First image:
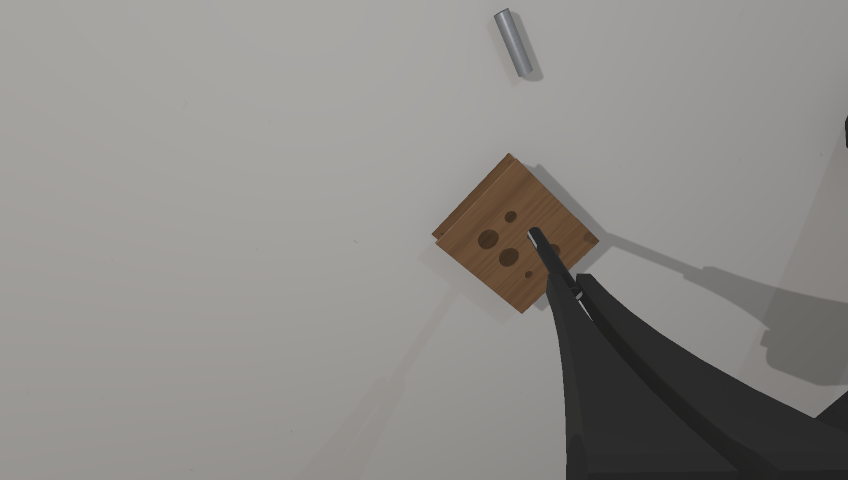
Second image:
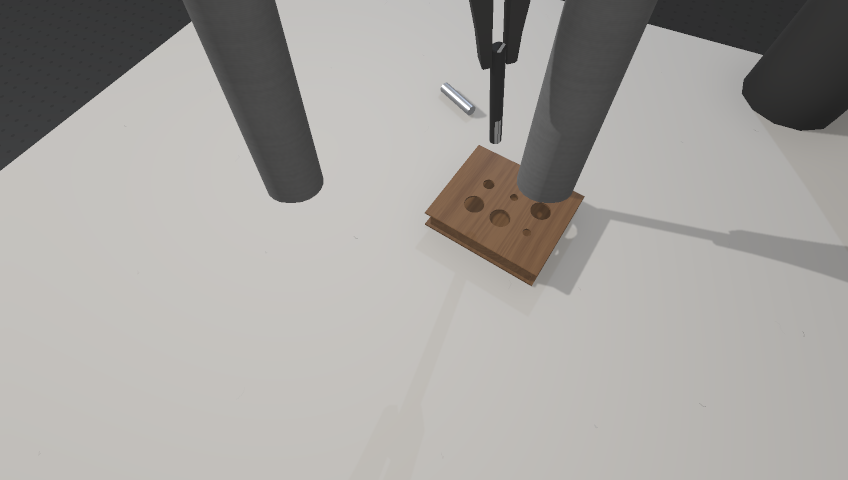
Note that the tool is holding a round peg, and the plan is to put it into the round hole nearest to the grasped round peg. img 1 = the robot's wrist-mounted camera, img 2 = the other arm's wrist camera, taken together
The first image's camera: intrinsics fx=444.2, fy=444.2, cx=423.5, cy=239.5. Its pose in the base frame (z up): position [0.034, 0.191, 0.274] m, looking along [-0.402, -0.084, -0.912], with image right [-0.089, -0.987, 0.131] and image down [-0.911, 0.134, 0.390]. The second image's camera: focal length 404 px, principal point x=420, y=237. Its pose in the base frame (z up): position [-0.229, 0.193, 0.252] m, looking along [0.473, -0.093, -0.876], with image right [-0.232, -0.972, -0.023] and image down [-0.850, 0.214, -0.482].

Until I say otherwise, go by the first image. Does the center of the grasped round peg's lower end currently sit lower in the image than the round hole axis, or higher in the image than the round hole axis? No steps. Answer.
higher
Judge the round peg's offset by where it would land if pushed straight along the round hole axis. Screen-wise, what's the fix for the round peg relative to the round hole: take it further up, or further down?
Take it further down on the screen.
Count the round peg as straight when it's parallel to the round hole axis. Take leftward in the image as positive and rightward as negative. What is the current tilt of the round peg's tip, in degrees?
-7°
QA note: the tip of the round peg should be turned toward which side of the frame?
Left
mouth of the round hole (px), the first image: x=510, y=217
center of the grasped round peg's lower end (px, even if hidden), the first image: x=534, y=233
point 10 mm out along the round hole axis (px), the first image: x=515, y=222
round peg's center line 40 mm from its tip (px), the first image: x=554, y=265
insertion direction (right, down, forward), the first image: [-0.13, -0.39, 0.91]
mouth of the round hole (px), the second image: x=488, y=184
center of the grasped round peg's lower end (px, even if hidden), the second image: x=495, y=139
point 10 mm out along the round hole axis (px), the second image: x=490, y=175
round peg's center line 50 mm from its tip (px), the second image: x=497, y=75
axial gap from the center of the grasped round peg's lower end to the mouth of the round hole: 40 mm
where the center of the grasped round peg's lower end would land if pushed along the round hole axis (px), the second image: x=487, y=178
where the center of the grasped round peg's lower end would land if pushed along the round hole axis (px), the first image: x=511, y=209
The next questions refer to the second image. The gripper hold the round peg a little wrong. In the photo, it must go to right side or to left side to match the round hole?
Right side
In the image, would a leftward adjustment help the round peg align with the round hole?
No
